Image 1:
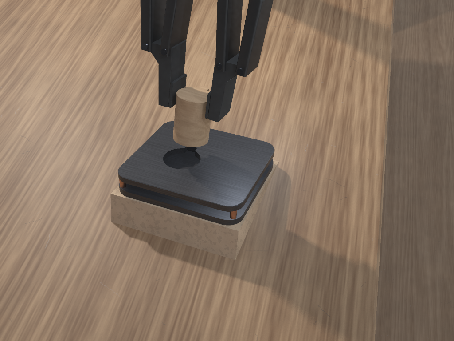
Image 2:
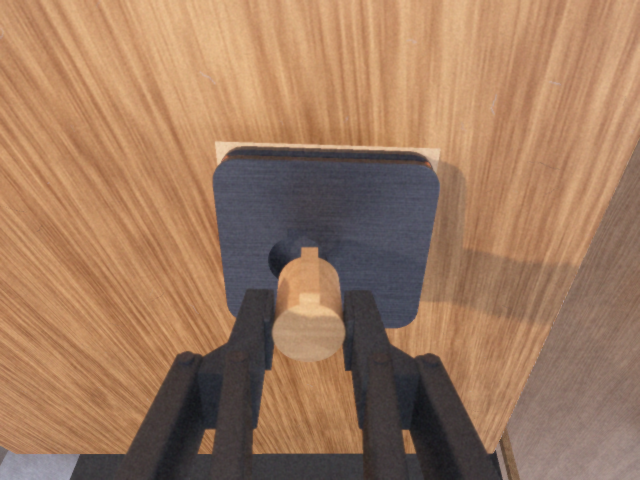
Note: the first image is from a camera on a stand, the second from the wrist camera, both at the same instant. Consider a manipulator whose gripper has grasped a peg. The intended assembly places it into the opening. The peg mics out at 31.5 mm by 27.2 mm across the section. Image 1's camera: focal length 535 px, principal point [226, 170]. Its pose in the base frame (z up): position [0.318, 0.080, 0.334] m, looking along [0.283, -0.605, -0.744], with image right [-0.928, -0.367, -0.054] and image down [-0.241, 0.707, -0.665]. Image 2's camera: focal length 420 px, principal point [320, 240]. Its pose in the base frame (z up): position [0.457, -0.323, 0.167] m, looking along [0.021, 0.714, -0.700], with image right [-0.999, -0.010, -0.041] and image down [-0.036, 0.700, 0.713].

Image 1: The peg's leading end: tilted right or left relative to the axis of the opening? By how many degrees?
5 degrees left
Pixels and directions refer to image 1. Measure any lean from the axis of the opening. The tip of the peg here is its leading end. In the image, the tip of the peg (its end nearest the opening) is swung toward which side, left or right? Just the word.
left
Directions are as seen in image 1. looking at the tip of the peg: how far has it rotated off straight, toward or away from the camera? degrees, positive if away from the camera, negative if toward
-3°
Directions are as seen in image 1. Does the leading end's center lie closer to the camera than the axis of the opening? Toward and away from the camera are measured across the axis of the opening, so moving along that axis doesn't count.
Yes
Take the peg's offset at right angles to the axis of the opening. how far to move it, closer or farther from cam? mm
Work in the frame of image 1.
farther, 1 mm
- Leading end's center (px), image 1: [190, 138]
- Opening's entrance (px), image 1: [181, 158]
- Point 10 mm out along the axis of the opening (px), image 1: [181, 147]
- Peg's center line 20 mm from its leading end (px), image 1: [193, 114]
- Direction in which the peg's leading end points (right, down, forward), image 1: [-0.12, 0.85, 0.51]
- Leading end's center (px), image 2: [308, 282]
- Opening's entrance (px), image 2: [297, 262]
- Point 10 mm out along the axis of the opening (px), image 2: [295, 274]
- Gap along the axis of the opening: 19 mm
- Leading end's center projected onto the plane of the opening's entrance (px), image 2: [311, 259]
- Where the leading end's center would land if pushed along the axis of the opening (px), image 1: [190, 159]
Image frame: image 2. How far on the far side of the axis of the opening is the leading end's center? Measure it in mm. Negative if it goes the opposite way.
-3
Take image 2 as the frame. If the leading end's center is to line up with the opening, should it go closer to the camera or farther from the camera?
Farther
